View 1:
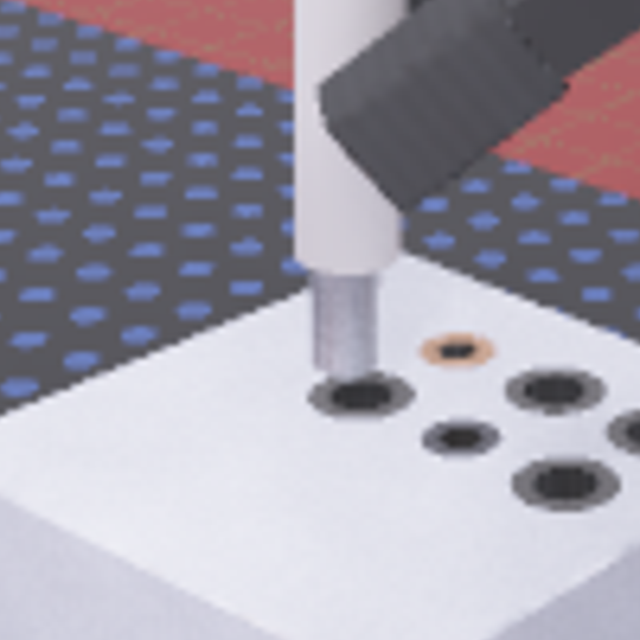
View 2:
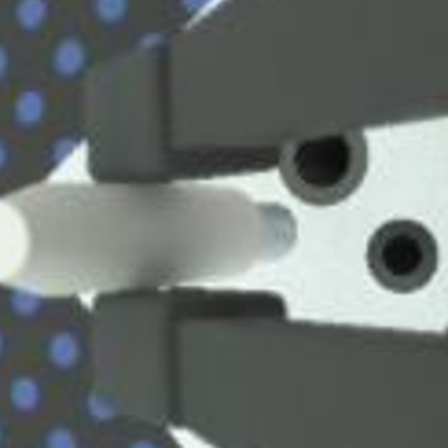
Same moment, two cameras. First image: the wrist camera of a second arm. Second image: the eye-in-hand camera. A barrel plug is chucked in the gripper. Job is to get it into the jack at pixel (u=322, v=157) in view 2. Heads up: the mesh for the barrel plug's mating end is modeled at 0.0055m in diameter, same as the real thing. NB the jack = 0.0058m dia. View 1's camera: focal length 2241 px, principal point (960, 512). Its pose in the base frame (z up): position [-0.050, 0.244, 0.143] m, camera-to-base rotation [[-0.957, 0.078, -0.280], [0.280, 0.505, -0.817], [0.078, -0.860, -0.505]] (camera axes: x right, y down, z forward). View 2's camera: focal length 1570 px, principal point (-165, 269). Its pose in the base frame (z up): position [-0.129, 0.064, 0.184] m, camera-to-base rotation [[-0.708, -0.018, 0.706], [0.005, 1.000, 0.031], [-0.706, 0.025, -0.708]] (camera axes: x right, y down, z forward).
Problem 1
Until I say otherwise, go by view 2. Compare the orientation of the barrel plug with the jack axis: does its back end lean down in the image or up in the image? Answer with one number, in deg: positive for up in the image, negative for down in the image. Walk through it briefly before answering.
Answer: Tip at (274, 231)
30 mm back along its center line: (105, 237)
If it were straight, that would be at (82, 234)
The difference has a component of 1.9 px down in the image
At about 12.64 px/mm, that's 1.9 / 12.64 = 0.2 mm
Its back end leans asin(0.2 / 30) = 0° that way
Answer: 0
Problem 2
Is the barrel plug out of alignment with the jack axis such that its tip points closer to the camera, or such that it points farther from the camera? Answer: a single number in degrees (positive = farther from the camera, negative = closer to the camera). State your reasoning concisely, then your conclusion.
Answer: Tip at (274, 231)
30 mm back along its center line: (105, 237)
If it were straight, that would be at (82, 234)
The difference has a component of 22.0 px closer to the camera
At about 10.43 px/mm, that's 22.0 / 10.43 = 2.1 mm
Its back end leans asin(2.1 / 30) = 4° that way, so its tip points farther from the camera
Answer: 4
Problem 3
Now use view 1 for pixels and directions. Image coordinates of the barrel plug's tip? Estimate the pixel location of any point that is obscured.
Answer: (344, 370)
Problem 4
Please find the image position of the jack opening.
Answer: (361, 395)
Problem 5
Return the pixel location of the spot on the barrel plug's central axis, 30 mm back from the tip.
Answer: (349, 34)
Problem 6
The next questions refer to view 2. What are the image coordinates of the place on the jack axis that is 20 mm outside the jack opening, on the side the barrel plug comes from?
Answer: (209, 151)
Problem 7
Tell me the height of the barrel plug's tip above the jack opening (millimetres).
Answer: 6.3 mm
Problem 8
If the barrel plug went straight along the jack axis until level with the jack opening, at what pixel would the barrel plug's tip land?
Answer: (307, 230)
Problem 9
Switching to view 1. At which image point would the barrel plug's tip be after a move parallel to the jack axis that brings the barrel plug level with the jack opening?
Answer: (348, 433)
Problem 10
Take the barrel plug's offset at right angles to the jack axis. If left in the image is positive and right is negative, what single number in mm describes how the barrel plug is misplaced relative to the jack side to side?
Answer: +1.3 mm
